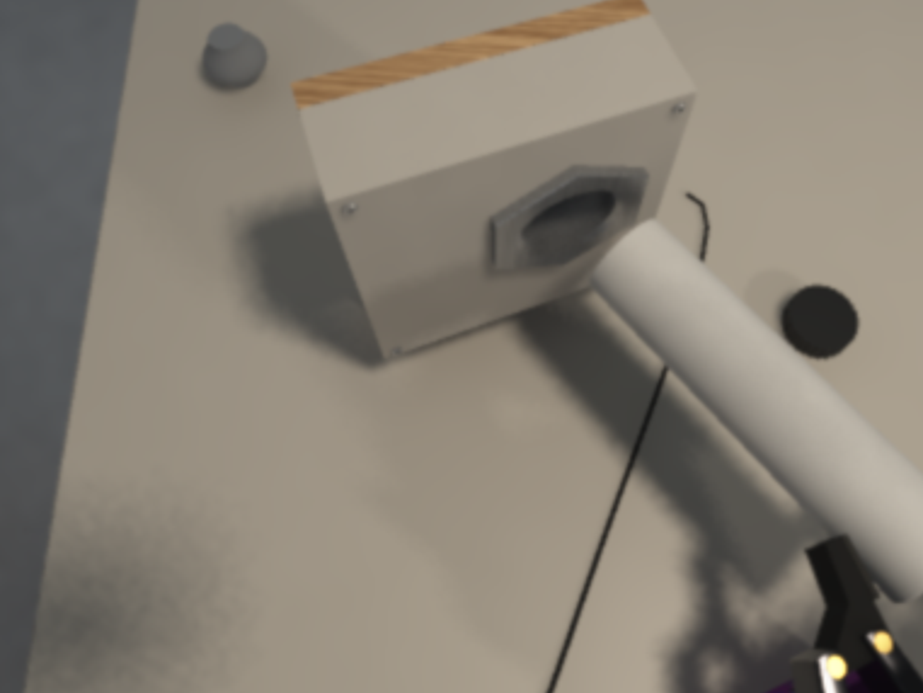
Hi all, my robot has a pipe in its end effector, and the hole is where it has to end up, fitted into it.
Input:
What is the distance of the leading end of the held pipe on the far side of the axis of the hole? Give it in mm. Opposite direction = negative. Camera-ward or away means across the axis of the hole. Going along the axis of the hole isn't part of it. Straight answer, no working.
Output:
16

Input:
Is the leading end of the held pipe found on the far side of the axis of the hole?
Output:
yes

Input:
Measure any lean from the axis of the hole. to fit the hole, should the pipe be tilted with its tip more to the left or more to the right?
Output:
right

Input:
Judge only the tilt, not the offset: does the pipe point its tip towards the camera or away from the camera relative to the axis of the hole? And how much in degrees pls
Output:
towards, 6°

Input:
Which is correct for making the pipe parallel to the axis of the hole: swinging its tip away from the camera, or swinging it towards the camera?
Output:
away

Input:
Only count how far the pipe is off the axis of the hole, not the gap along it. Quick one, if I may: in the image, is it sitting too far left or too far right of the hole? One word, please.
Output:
right

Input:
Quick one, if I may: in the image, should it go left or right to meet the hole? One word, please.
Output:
left

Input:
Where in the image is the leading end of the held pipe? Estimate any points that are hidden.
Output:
(624, 253)

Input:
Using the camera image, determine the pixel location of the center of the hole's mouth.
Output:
(571, 224)

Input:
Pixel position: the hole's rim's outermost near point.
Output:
(560, 204)

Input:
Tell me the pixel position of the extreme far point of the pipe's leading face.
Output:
(627, 266)

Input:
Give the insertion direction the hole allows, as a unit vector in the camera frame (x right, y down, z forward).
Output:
[-0.37, -0.80, 0.47]

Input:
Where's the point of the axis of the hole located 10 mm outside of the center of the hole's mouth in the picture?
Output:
(582, 249)

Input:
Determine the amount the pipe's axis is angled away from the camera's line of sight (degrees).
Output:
75°

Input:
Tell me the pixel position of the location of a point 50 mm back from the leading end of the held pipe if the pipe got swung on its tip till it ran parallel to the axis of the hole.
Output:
(688, 383)

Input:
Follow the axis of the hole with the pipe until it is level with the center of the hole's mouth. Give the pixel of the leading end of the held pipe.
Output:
(610, 225)
